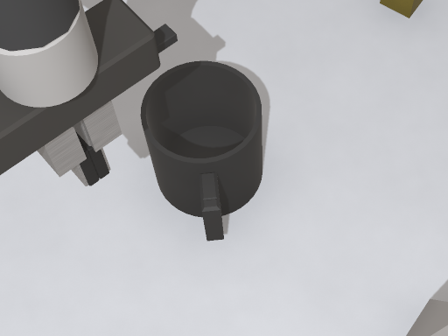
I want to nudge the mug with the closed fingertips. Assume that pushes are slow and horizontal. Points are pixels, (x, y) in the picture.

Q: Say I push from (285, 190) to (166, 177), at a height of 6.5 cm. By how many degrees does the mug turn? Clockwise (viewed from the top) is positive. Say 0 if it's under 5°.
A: 32

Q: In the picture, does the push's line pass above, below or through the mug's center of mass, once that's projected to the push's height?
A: Below it

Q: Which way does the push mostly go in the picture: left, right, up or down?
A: left
